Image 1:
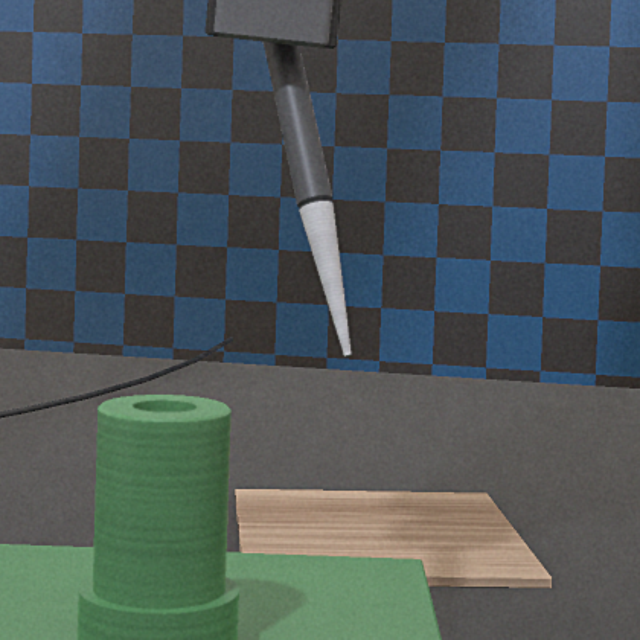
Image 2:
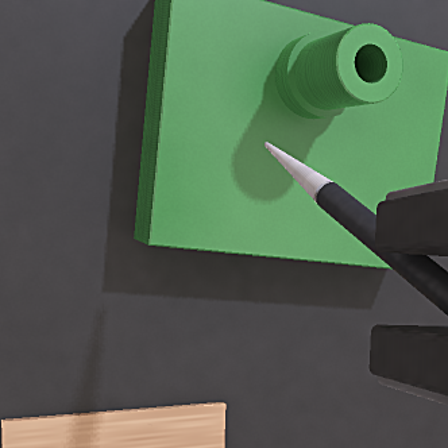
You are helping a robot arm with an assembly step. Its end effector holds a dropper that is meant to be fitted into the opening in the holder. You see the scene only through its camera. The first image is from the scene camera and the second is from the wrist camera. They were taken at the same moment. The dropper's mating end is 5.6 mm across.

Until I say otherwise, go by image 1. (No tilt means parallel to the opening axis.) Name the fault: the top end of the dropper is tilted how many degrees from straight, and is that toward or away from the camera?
23 degrees away from the camera
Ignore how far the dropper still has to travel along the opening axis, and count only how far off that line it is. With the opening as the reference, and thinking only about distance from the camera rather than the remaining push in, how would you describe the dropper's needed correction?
Closer to the camera
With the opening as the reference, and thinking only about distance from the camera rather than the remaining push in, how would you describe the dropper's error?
Further from the camera than the target
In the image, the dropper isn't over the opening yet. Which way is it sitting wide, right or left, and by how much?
Right, 27.4 mm
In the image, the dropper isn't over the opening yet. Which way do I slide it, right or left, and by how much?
Left, 27.4 mm
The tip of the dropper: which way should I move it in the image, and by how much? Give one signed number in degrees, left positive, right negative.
13°
